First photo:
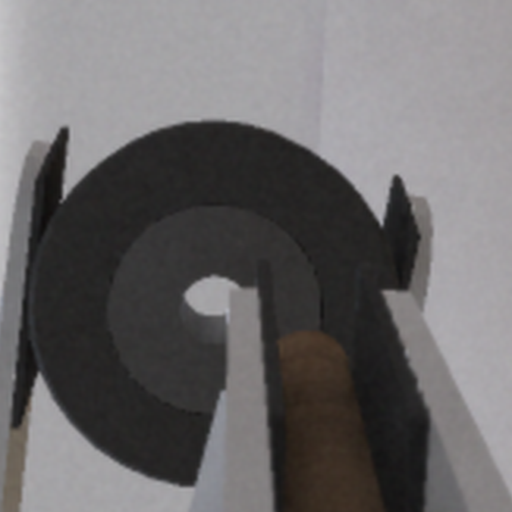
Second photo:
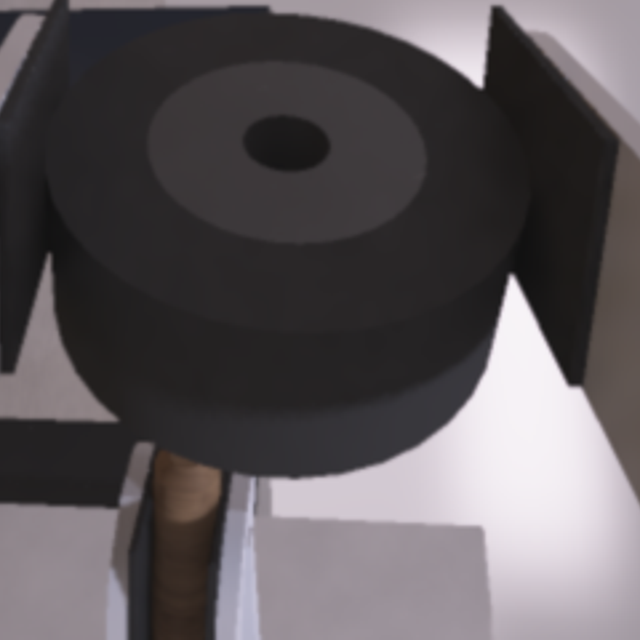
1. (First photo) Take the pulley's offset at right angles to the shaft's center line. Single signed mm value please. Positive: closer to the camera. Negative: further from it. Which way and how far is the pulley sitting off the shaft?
-4.3

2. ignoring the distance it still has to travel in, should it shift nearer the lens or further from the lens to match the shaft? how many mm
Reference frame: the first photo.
nearer the lens, 4.3 mm

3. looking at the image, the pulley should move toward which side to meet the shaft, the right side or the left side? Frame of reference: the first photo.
the right side

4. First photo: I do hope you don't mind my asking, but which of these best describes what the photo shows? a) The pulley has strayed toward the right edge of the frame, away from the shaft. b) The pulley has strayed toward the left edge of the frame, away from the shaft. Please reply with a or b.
b

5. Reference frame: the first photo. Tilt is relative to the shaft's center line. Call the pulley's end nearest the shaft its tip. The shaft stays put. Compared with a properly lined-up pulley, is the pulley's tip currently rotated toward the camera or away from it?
The tip is rotated 9° toward the camera.

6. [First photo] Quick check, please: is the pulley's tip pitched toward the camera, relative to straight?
Yes

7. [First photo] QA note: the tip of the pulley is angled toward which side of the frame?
Right
